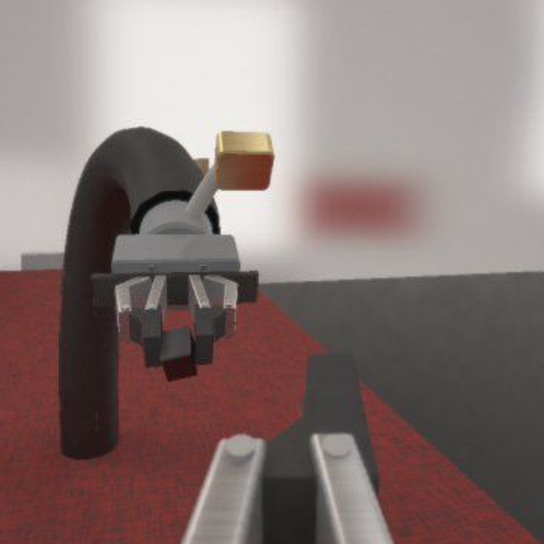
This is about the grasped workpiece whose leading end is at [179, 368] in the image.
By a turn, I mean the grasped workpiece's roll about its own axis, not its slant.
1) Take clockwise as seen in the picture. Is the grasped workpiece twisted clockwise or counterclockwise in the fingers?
counterclockwise
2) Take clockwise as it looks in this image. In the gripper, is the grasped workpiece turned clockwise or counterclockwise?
counterclockwise
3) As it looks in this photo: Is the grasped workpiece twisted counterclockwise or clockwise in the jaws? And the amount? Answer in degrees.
counterclockwise, 13 degrees
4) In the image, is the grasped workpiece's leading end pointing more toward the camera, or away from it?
toward
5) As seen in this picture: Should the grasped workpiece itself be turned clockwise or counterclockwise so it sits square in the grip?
clockwise
